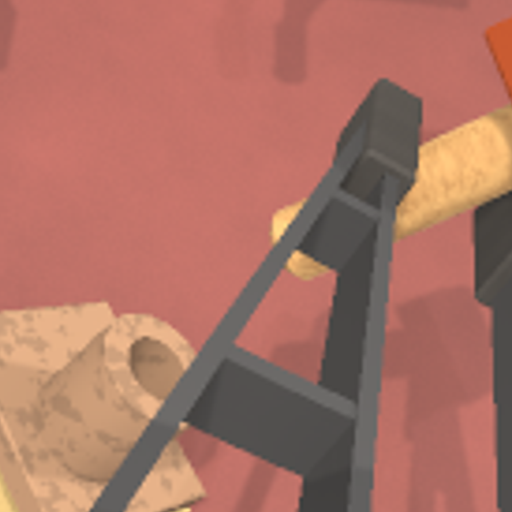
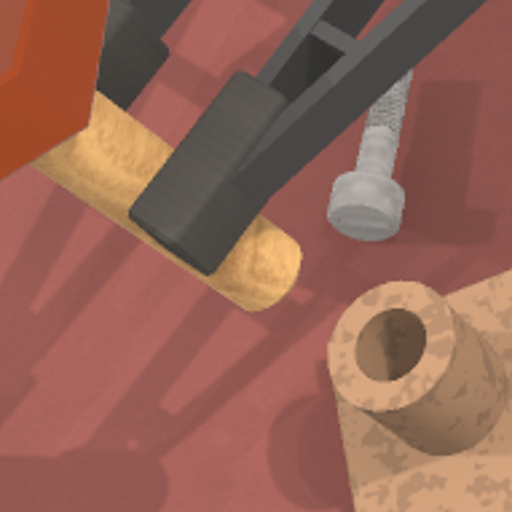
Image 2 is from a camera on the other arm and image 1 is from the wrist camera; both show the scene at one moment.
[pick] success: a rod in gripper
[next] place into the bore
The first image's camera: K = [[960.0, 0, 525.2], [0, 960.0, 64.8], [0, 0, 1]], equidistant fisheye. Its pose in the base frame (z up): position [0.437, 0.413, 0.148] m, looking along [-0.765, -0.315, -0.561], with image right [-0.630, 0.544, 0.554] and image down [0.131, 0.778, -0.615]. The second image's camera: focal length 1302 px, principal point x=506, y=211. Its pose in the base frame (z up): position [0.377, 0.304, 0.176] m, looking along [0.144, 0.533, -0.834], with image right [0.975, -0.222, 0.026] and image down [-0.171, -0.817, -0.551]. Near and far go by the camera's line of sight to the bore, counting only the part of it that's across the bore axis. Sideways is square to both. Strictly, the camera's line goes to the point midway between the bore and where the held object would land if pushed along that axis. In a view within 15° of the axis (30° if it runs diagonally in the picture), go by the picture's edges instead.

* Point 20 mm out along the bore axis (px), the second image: x=315, y=281
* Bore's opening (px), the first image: x=158, y=369
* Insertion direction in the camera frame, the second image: [0.35, 0.44, 0.83]

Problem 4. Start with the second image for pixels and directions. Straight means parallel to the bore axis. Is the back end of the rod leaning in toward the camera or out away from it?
away

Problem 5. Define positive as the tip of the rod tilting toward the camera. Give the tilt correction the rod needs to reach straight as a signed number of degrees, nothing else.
-15
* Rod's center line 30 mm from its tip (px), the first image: x=504, y=149
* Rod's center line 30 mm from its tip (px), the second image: x=60, y=125
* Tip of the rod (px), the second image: x=275, y=279
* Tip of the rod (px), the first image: x=285, y=249
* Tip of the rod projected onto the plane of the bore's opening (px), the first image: x=159, y=353
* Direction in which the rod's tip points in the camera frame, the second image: [0.55, 0.51, 0.66]
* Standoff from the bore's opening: 27 mm
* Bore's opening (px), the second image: x=390, y=344
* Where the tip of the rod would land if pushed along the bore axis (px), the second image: x=381, y=364
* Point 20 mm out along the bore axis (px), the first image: x=250, y=293

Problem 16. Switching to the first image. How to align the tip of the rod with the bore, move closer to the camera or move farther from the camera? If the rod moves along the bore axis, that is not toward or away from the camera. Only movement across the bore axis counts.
Closer

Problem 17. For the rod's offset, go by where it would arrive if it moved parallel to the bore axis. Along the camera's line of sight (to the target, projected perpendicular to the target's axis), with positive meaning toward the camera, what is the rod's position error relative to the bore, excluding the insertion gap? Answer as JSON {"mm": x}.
{"mm": -2}
